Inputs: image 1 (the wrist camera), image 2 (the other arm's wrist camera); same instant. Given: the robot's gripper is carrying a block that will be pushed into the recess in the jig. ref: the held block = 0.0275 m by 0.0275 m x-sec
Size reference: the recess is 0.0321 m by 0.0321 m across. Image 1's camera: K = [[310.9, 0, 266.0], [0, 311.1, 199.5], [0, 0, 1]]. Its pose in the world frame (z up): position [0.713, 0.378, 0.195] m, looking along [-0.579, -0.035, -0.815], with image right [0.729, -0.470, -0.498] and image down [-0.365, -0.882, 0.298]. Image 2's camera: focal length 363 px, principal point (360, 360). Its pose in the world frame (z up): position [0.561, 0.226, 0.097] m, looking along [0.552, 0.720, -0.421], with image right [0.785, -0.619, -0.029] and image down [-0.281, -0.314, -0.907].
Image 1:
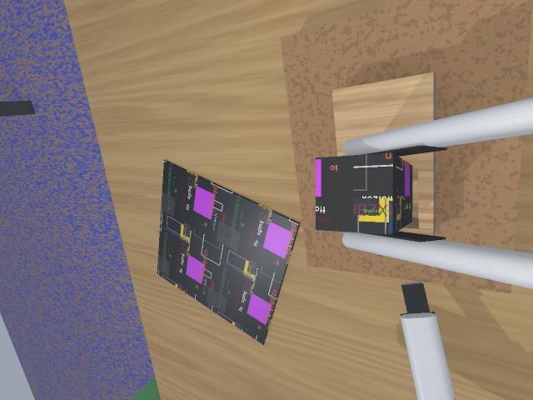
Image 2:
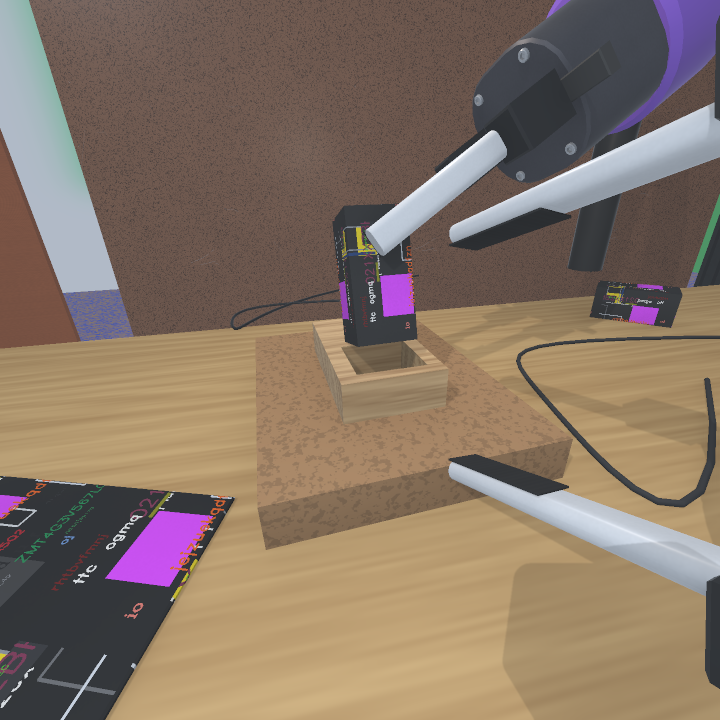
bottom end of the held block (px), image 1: (383, 193)
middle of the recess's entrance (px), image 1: (385, 198)
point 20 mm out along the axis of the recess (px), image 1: (377, 211)
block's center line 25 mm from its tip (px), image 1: (372, 193)
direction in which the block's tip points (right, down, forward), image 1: [0.52, -0.02, 0.86]
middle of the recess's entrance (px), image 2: (381, 355)
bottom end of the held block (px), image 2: (379, 340)
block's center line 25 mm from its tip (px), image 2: (374, 287)
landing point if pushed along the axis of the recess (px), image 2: (379, 351)
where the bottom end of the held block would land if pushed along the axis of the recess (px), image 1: (385, 190)
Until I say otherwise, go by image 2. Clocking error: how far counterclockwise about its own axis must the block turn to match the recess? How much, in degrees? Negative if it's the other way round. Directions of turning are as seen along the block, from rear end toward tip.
0
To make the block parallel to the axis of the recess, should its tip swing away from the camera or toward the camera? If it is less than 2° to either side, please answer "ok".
away
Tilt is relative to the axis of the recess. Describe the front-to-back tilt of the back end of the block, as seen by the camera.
Leaning away from the camera
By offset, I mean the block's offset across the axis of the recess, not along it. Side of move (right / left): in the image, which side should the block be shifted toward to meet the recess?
Right
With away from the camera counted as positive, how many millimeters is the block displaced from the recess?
4.4 mm
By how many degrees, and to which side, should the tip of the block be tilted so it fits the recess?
5° to the left
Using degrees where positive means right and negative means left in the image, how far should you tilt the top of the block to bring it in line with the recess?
5°
